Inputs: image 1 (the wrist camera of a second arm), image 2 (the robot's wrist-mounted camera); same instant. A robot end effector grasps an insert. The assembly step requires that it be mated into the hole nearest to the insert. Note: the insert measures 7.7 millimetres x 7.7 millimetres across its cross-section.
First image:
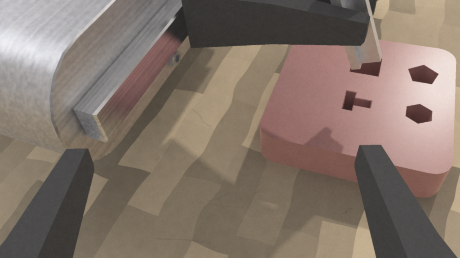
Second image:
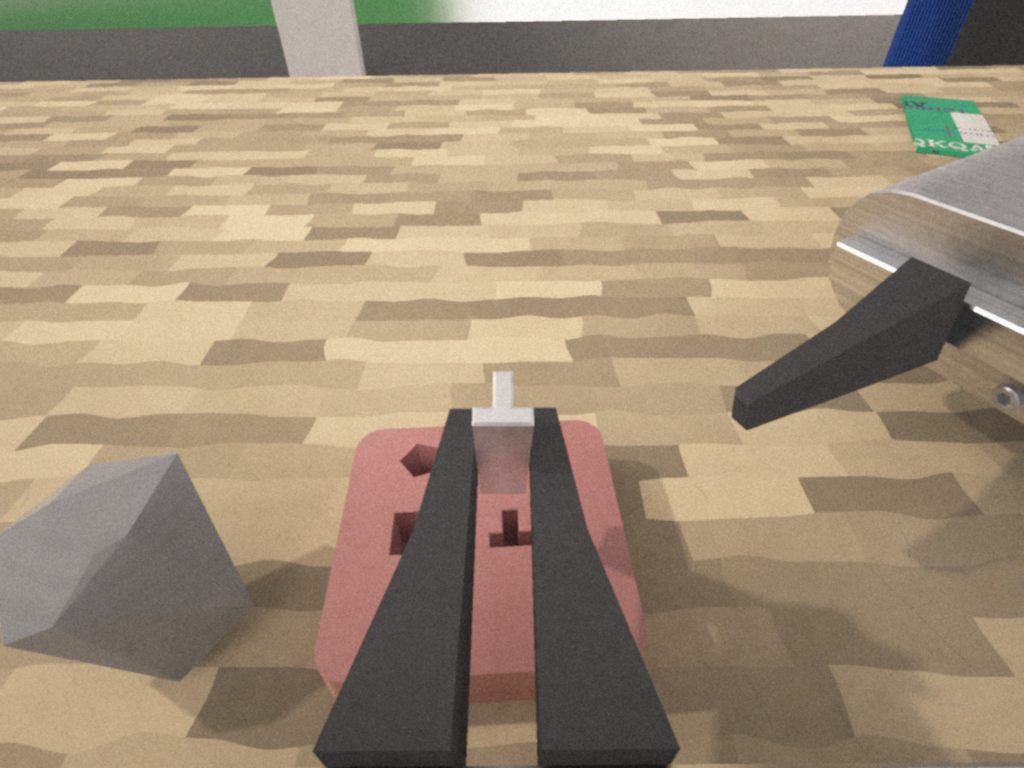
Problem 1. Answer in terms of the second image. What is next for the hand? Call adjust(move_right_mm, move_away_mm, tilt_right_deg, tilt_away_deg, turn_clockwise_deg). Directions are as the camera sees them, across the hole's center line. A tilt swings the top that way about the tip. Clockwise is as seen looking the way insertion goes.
adjust(1.1, -0.3, -1, 21, -3)
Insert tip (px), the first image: [367, 60]
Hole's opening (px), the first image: [357, 101]
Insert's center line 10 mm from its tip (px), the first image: [360, 32]
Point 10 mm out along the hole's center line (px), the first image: [362, 78]
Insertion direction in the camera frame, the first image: [0.07, 0.65, 0.76]
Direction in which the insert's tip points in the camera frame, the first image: [0.41, 0.67, 0.61]
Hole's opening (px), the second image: [510, 527]
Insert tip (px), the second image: [503, 473]
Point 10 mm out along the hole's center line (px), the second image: [509, 495]
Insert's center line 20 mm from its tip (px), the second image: [503, 429]
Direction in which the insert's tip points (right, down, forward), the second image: [-0.01, 0.45, 0.89]
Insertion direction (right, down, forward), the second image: [0.02, 0.75, 0.67]
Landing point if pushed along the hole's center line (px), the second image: [505, 525]
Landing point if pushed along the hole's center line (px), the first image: [359, 99]
